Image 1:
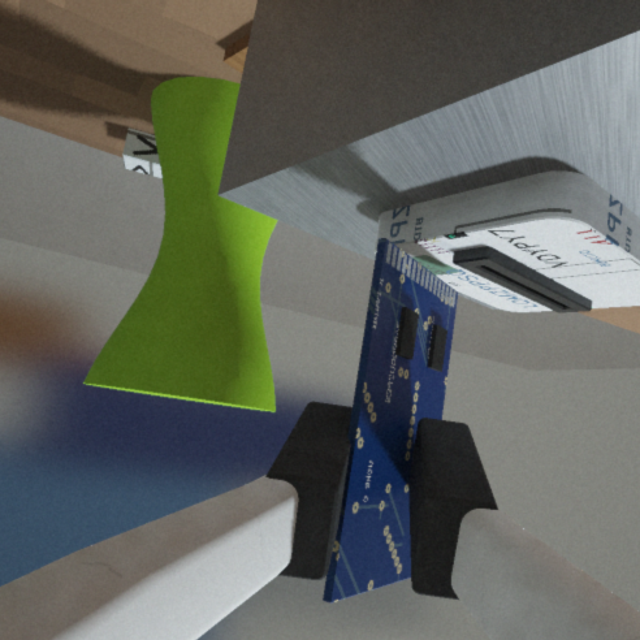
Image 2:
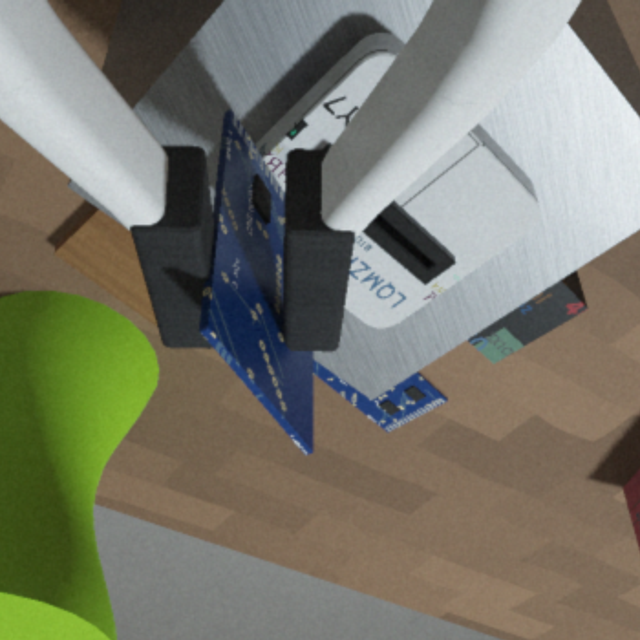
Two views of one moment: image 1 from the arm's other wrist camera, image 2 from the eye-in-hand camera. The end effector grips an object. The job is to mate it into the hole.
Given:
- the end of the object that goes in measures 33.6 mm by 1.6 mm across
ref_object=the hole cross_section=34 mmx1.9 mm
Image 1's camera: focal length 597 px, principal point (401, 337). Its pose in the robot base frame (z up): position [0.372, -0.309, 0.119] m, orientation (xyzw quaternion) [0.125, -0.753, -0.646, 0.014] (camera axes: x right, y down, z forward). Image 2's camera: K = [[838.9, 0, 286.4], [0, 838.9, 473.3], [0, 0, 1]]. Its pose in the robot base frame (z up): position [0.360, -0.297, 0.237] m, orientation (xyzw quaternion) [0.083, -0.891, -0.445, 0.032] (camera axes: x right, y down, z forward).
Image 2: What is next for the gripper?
Twist the object 18° anticlockwise, as seen from its back end. Shift the object 23 mm to the right and 13 mm further from the camera. Then push it straight in.
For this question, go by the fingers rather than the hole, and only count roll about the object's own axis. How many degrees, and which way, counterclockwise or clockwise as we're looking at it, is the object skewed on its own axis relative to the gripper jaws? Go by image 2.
30 degrees counterclockwise
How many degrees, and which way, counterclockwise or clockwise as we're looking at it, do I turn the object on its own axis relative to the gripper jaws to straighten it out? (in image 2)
30 degrees clockwise
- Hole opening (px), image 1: (527, 289)
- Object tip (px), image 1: (423, 268)
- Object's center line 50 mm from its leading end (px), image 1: (386, 528)
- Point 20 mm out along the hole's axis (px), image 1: (517, 379)
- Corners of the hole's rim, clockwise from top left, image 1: (476, 267), (484, 266), (570, 308), (563, 308)
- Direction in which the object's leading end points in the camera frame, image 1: [0.14, -0.98, 0.16]
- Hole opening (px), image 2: (381, 223)
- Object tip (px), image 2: (271, 178)
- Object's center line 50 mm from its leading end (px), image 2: (263, 352)
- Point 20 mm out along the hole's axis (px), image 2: (386, 284)
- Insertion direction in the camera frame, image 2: [0.02, -0.80, 0.60]
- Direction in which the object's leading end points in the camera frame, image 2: [0.02, -0.80, 0.60]
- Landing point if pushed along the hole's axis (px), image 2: (271, 172)
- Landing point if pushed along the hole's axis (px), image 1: (424, 257)
